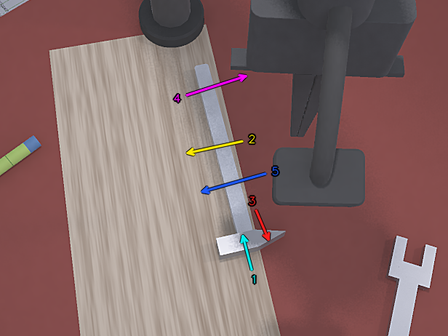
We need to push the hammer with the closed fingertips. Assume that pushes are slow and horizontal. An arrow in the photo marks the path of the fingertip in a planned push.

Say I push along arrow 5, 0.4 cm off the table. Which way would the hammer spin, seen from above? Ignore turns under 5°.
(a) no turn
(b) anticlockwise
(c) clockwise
b
